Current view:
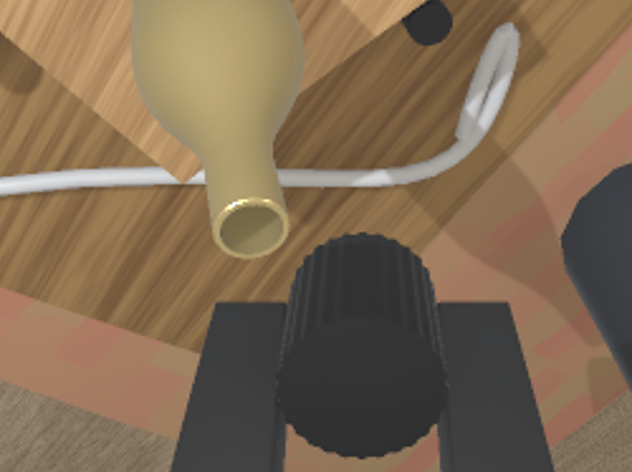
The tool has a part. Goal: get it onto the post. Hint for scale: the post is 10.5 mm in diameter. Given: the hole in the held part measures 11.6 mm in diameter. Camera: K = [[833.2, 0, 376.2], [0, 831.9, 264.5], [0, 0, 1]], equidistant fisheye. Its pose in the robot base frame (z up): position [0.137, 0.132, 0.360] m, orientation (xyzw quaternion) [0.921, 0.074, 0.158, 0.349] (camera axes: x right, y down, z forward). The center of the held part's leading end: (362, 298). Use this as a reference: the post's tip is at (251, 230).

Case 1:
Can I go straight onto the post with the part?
No. Swing the part's back end 10° right and 19° away from the camera, pivoting on its leading end. Shift the part 10.6 mm left and 9.0 mm away from the camera. Then push it straight on.

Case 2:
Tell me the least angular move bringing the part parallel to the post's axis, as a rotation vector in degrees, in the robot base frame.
[14, 17, 0]

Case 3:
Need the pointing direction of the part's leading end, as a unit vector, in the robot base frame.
[0.29, -0.23, -0.93]

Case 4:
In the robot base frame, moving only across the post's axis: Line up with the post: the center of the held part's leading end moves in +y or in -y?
-y

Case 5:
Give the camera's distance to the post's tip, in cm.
11.3 cm

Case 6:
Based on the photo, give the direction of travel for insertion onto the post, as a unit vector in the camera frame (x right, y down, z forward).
[-0.24, -0.67, 0.71]

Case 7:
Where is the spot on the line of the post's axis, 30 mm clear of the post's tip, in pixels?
(289, 404)

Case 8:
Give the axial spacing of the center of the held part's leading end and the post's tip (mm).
25.8 mm

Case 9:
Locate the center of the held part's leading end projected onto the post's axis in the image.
(282, 376)

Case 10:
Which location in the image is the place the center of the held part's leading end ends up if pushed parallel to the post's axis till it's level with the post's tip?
(316, 157)
